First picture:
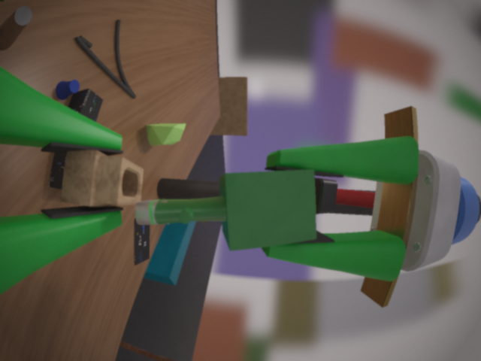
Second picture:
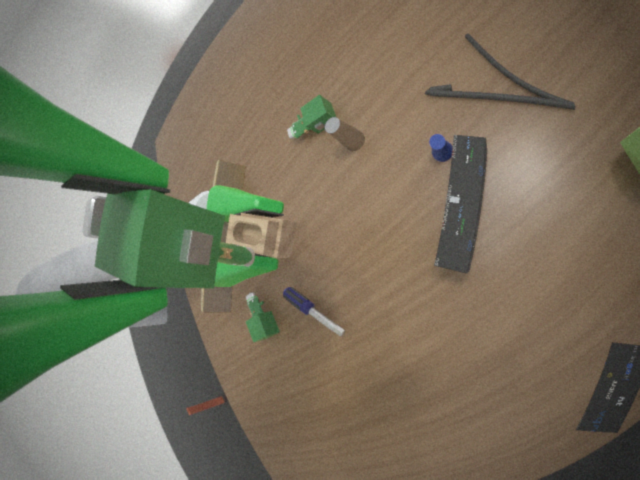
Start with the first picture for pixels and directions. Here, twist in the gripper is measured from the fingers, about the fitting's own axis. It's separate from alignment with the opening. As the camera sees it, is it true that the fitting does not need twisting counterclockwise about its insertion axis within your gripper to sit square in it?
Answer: No

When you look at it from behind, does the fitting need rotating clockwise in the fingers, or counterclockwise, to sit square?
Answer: counterclockwise

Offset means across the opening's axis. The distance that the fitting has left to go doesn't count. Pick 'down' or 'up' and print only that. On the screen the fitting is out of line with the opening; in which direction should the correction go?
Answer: up

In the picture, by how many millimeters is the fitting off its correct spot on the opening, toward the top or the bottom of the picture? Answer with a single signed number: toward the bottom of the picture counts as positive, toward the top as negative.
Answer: +9.8 mm

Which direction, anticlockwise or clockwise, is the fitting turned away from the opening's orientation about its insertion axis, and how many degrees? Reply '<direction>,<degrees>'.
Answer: anticlockwise,5

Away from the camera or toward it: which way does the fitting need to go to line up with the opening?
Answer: toward

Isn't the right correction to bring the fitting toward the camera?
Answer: Yes

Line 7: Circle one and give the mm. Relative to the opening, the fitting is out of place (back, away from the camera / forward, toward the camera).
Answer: Back, away from the camera, 2.4 mm

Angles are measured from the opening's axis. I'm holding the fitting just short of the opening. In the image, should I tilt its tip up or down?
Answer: Up
